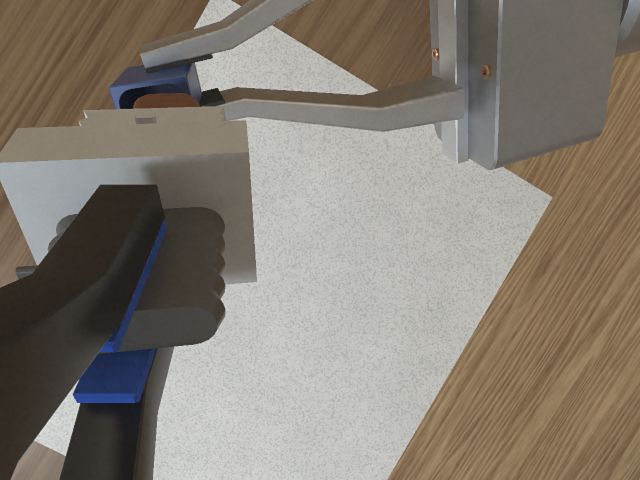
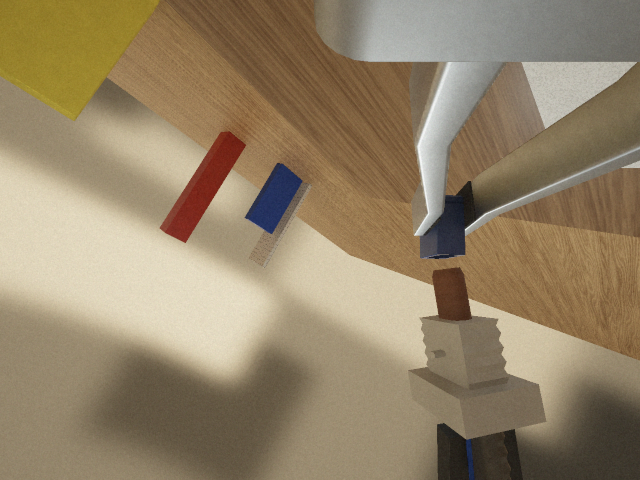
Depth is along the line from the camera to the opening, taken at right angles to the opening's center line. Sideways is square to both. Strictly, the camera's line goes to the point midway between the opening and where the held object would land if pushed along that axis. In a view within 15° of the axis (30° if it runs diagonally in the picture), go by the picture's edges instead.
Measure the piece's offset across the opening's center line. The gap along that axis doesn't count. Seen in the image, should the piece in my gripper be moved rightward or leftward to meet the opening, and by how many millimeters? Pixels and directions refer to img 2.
Leftward, 2 mm
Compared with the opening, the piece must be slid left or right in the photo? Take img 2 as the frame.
Left
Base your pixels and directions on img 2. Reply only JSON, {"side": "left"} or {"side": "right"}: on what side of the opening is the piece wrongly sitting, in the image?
{"side": "right"}
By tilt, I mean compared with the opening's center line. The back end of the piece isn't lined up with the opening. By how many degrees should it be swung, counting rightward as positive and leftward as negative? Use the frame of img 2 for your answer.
-8°
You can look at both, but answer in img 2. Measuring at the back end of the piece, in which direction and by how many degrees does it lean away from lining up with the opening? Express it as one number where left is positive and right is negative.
-8°
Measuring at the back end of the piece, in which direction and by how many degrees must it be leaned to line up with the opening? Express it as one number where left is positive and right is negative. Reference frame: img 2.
+8°
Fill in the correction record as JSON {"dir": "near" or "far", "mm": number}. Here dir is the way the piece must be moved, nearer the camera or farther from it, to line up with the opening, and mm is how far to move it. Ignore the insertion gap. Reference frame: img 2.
{"dir": "far", "mm": 5}
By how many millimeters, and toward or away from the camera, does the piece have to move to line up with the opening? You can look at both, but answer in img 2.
5 mm away from the camera.
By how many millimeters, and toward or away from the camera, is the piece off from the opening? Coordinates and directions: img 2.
5 mm toward the camera.
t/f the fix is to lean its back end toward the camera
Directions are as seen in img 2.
true
